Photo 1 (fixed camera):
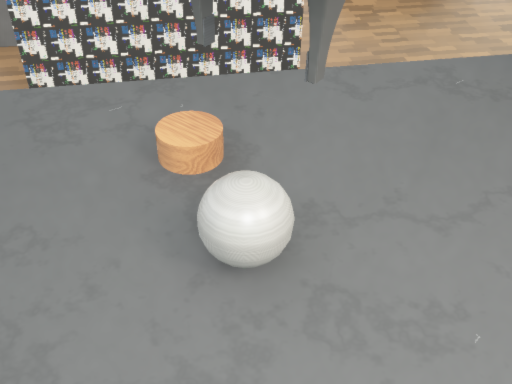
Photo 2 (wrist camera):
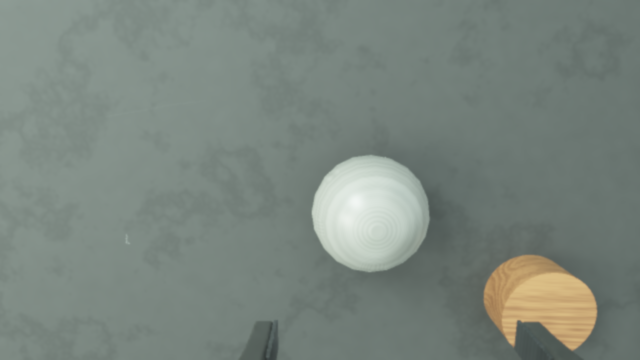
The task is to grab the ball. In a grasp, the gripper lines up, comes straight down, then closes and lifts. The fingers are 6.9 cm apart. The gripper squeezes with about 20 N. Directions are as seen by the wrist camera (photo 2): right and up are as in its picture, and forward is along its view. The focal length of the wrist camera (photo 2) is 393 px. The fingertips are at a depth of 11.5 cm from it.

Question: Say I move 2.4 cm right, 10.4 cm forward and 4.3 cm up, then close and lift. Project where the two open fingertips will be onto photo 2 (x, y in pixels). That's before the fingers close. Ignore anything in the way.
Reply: [340, 184] and [464, 184]

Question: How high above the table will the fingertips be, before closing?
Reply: 4.5 cm

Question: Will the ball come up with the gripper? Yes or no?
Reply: No
